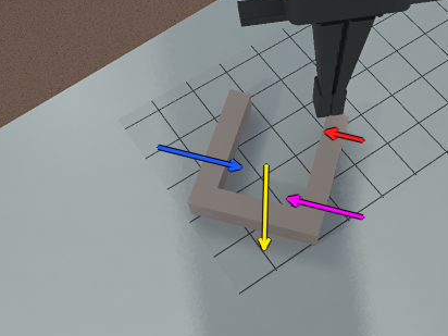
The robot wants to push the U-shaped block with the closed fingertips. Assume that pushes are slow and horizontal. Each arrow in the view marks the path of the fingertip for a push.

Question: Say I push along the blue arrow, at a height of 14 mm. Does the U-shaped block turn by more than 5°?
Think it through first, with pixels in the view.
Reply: The push goes from [159, 147] to [239, 167].
In the view, it goes mostly right.
The center of mass is at [267, 175].
The push's line passes through the center of mass.
Pushing right, through the center of mass, slides it with almost no turn.
Answer: No
